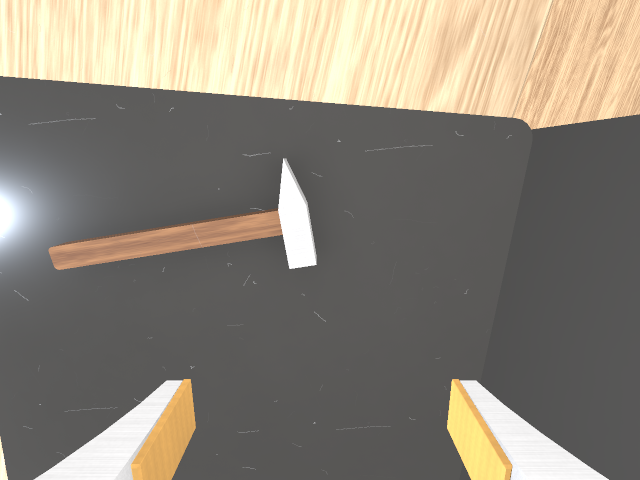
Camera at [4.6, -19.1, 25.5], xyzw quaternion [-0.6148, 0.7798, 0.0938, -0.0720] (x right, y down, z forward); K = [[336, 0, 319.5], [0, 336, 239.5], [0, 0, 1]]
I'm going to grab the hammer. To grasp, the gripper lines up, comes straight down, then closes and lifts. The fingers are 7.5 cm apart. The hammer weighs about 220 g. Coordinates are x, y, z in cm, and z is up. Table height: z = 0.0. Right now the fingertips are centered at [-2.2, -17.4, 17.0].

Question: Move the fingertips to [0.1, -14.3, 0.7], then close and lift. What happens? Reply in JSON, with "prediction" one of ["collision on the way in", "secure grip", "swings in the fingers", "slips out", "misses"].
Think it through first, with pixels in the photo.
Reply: Open fingertips: [223, 233] and [323, 233]
Their height above the table: 0.7 cm
Way in: a finger hits the hammer at [219, 225].
Answer: {"prediction": "collision on the way in"}

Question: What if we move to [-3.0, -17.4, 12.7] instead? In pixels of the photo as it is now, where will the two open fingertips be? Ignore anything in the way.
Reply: [237, 349] and [414, 349]

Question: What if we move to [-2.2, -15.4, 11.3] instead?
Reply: [197, 324] and [358, 324]
